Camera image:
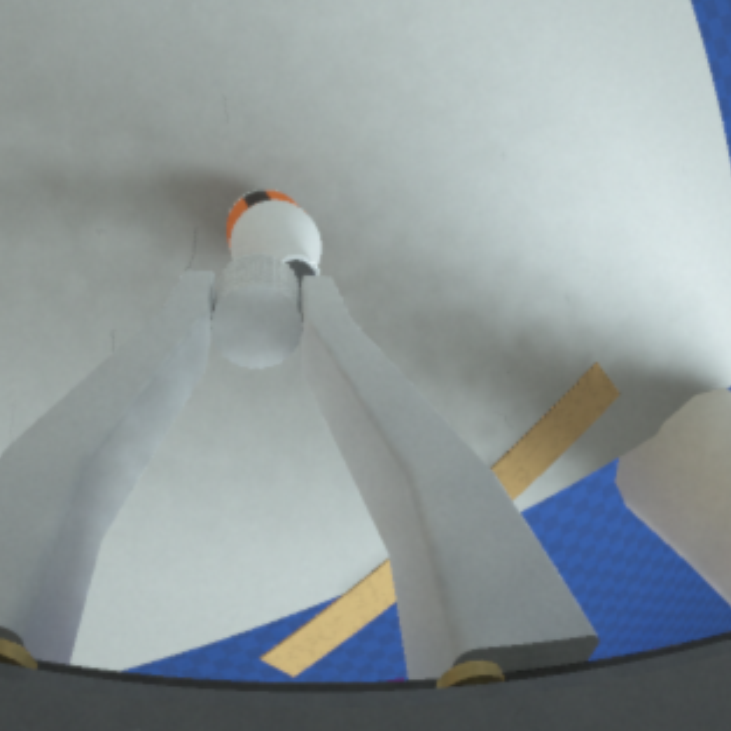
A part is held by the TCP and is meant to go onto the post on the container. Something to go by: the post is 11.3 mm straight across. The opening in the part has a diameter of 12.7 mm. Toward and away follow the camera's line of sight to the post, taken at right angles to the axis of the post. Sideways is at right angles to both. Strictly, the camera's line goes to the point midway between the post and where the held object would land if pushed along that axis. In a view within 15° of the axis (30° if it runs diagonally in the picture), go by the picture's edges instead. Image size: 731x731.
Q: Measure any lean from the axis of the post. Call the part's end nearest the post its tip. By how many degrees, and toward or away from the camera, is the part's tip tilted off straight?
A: 5 degrees, toward the camera.
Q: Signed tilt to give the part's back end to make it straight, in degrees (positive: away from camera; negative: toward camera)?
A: -5°
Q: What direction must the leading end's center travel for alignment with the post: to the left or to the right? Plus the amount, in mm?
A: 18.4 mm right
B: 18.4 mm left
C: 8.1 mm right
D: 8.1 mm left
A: C
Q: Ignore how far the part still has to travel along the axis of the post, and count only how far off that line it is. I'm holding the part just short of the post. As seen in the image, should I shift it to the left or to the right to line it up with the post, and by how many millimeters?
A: To the right, 8.1 mm
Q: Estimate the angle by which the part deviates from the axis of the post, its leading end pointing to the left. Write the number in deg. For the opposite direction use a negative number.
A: -9
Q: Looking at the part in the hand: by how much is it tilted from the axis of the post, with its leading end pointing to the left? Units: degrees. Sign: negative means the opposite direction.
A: -9
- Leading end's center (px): (258, 291)
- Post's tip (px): (294, 280)
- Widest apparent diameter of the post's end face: 52 px
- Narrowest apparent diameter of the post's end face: 49 px
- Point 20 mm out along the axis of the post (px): (310, 307)
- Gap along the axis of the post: 4.7 mm
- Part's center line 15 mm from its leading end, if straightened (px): (265, 313)
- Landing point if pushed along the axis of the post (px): (256, 285)
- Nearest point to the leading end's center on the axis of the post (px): (298, 286)
